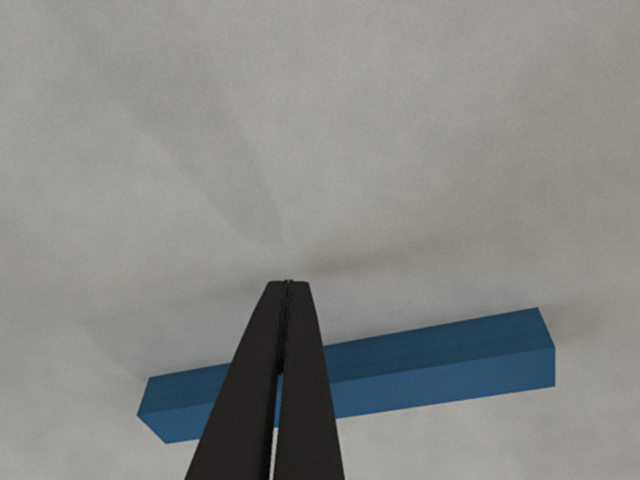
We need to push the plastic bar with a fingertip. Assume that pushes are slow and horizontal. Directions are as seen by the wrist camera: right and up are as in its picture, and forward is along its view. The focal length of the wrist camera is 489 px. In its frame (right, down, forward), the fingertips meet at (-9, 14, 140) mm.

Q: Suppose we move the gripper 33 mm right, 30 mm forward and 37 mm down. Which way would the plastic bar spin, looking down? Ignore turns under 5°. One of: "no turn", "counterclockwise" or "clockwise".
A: clockwise
